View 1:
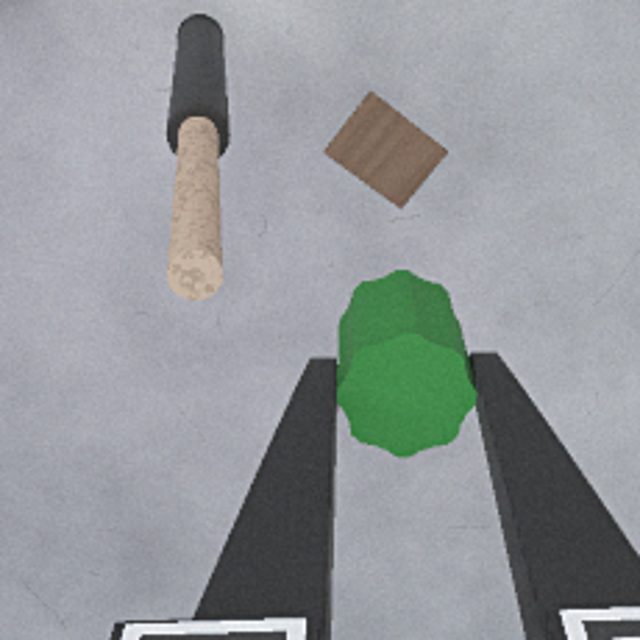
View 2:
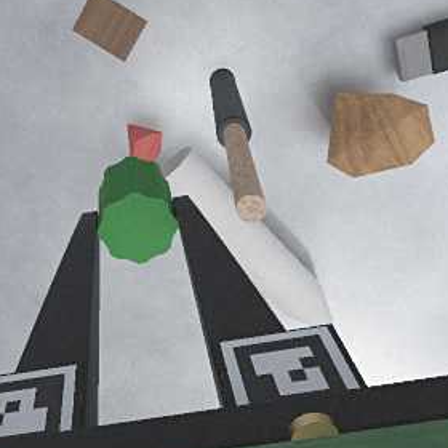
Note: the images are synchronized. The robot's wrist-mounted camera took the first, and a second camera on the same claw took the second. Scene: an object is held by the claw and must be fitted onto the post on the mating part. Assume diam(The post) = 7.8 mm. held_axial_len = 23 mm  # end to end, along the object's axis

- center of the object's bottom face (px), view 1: [399, 325]
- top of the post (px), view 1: [195, 275]
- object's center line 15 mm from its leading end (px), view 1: [403, 370]
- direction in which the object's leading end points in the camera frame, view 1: [-0.01, -0.44, 0.90]
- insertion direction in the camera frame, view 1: [-0.14, -0.49, 0.86]
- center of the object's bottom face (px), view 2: [133, 188]
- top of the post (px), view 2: [251, 208]
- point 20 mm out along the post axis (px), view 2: [259, 244]
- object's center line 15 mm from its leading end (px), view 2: [136, 214]
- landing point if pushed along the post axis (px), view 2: [134, 186]
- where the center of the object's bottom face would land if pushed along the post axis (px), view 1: [397, 321]

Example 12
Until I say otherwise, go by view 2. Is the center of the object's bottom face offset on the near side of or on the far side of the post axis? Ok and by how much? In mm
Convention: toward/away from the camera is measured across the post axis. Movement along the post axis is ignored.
6.4 mm to the near side

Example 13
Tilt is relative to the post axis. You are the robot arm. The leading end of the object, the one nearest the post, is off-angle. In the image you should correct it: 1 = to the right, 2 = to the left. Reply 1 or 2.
1

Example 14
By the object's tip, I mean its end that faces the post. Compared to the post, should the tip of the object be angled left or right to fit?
Right.

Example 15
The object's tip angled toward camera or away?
toward

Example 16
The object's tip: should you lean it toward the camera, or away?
away

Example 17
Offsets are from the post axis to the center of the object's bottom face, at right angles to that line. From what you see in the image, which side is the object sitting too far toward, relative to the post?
The left
